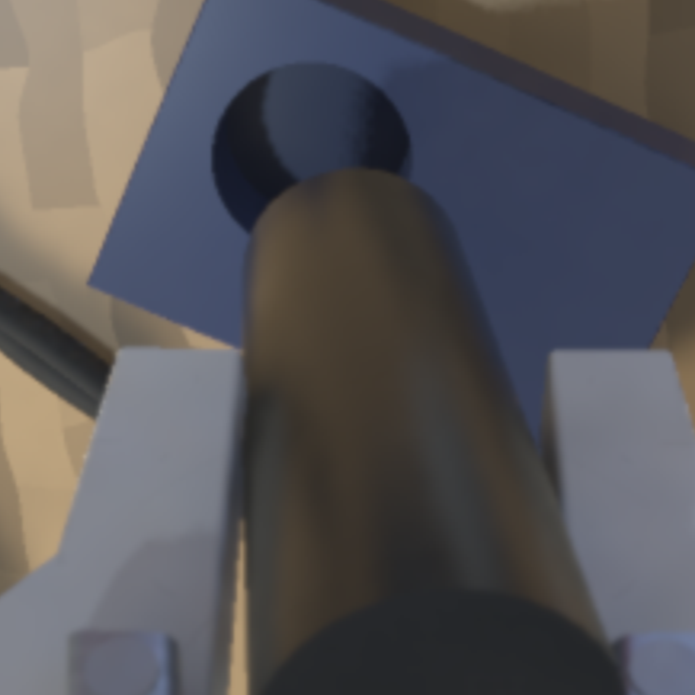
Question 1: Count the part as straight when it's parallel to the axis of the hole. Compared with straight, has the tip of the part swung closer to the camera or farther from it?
closer

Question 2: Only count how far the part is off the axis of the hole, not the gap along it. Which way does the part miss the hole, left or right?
right

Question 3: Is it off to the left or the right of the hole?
right

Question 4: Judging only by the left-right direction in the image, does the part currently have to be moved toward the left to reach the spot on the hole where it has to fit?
Yes

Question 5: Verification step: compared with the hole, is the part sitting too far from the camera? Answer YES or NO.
YES

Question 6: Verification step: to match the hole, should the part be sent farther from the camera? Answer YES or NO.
NO

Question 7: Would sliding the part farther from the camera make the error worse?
Yes

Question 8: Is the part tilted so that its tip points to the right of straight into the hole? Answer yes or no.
no
